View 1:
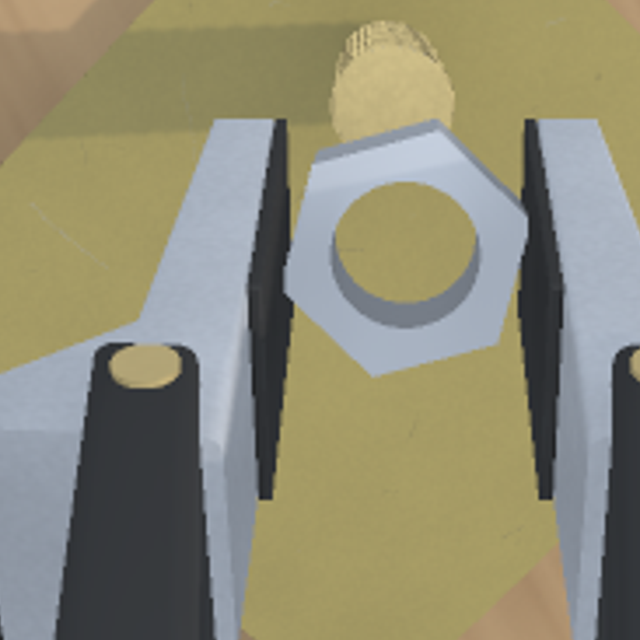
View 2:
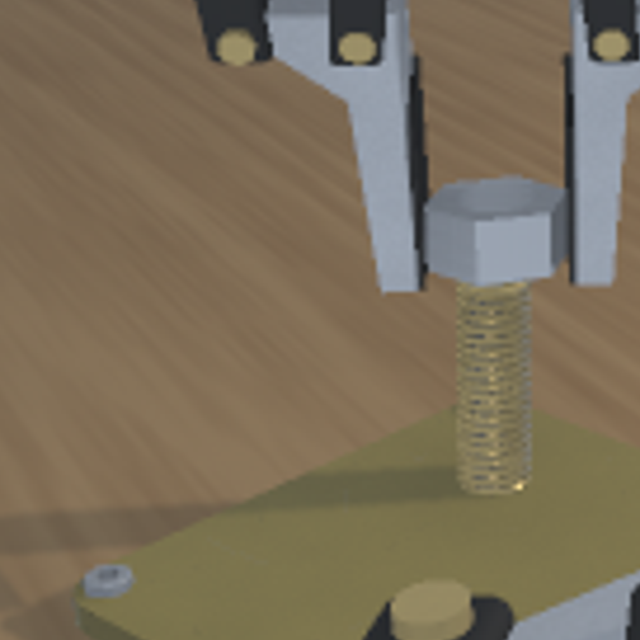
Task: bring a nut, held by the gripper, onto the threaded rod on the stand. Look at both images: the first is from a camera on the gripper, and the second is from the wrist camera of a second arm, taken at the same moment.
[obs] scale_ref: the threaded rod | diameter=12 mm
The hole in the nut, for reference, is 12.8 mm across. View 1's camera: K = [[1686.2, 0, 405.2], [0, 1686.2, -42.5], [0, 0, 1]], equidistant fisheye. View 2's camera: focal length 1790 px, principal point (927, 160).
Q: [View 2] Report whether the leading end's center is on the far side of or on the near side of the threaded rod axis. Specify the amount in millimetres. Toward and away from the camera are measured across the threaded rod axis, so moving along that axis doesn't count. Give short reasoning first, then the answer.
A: Leading end at (498, 261), threaded rod at (493, 275)
Gap along the axis ≈ 6.7 mm
Pushed straight on, it lands at (498, 301)
Its miss has a component of 26.4 px to the near side
Scale that way ≈ 2.4 px/mm
Offset = 26.4 / 2.4 = 11.0 mm
=> 11.0 mm to the near side

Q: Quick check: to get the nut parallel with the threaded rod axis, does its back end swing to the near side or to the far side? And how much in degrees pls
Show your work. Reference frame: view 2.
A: Leading end at (498, 261)
10 mm back along its center line: (496, 199)
If it were straight, that would be at (498, 199)
The difference has a component of 0.3 px to the far side
At about 2.19 px/mm, that's 0.3 / 2.19 = 0.1 mm
Its back end leans asin(0.1 / 10) = 1° that way, so its leading end points to the near side
=> 1° to the near side

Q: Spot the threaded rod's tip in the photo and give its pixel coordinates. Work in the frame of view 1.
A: (393, 106)

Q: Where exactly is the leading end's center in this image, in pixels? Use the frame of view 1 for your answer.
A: (405, 234)

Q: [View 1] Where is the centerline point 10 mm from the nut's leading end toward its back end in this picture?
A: (405, 255)

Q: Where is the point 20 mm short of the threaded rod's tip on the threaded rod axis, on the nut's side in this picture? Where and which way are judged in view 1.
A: (397, 134)

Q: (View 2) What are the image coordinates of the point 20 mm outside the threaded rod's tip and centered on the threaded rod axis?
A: (492, 156)

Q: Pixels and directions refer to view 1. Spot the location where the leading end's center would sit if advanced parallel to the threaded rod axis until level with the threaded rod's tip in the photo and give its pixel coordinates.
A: (403, 221)

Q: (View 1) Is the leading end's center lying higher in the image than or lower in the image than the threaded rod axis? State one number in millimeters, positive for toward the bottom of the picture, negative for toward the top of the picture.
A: 11.0

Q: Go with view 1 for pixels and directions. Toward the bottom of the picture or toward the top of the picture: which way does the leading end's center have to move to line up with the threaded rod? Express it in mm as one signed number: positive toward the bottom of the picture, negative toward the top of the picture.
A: -11.0
